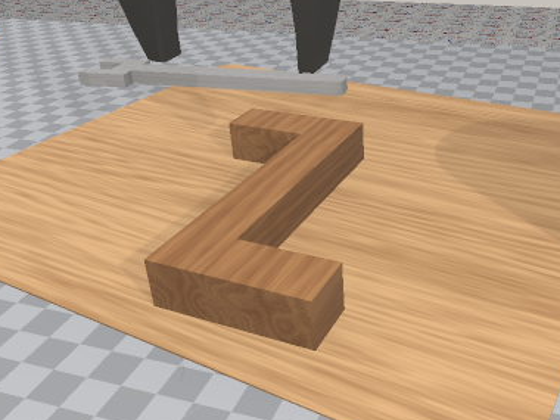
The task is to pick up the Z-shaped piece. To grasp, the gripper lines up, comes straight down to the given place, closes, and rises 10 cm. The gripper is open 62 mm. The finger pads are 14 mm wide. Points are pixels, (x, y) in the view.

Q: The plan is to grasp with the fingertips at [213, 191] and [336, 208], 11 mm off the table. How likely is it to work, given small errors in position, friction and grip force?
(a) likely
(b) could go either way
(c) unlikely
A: a
